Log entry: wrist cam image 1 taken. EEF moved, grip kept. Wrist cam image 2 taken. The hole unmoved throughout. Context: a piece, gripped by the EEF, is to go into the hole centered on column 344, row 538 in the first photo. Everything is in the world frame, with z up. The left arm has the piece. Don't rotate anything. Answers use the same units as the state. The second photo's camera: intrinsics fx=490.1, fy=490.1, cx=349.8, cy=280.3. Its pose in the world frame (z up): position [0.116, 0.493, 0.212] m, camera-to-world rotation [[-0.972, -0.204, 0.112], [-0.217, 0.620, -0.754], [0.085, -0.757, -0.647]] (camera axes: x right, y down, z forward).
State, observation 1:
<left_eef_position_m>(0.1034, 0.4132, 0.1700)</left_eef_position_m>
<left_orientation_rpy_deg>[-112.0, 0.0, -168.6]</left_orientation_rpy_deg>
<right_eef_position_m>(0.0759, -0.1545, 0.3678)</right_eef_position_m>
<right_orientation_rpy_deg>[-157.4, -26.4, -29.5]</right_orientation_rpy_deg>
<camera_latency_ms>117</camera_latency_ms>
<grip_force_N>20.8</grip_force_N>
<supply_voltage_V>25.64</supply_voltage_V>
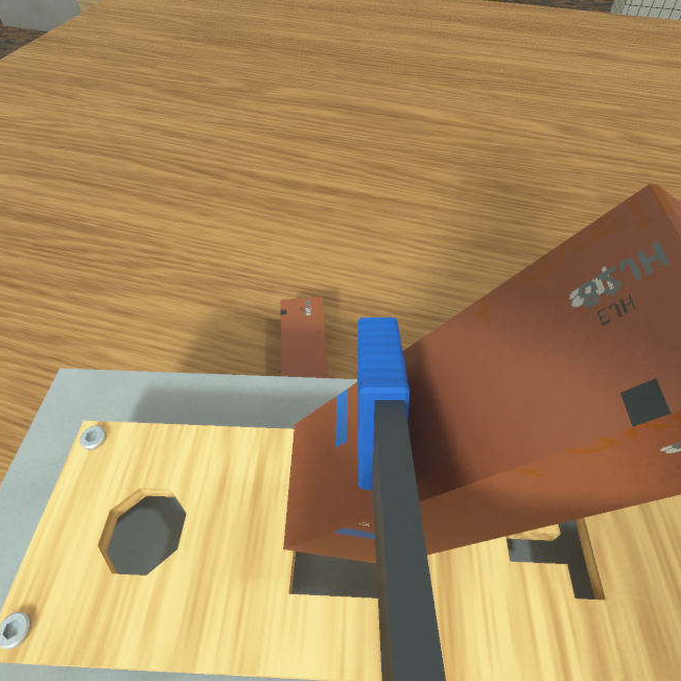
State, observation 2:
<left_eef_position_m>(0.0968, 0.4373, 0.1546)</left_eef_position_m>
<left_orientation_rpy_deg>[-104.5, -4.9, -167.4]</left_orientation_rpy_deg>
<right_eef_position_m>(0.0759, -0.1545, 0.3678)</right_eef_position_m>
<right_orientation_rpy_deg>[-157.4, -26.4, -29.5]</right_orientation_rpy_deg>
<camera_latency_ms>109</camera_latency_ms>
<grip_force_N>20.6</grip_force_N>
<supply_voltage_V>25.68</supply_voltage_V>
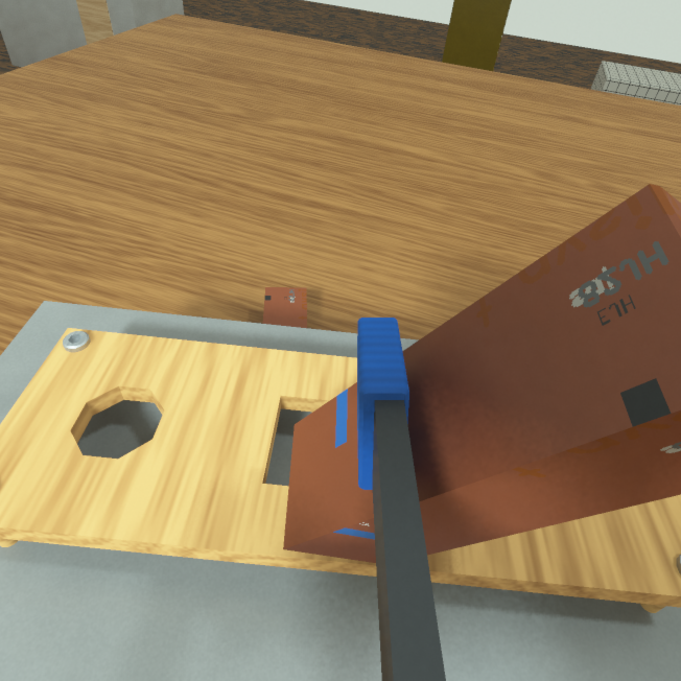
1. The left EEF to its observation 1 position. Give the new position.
(0.1034, 0.4132, 0.1700)
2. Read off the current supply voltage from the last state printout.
25.68 V
